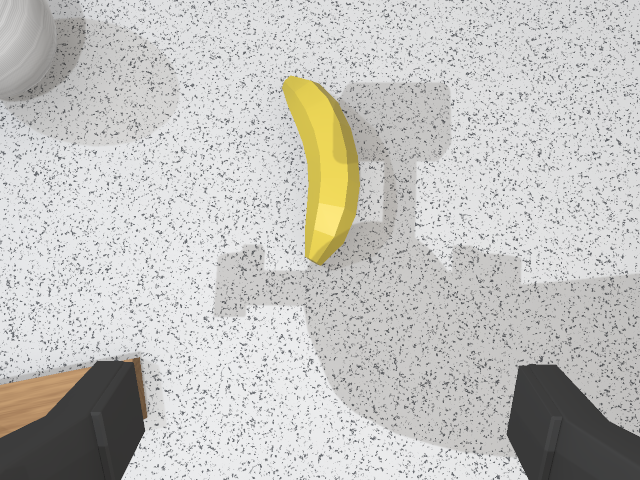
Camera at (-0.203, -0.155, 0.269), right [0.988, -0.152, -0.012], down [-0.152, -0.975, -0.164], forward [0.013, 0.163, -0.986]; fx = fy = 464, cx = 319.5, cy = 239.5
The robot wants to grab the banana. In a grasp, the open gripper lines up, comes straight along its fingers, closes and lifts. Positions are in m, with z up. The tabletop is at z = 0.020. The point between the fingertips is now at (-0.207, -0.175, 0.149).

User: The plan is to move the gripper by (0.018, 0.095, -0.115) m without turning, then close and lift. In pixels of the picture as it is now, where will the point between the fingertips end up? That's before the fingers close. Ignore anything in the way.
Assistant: (331, 168)

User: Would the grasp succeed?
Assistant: Yes

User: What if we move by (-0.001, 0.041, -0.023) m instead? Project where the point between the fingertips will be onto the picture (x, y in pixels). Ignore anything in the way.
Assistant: (302, 251)

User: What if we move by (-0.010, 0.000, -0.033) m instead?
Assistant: (295, 385)
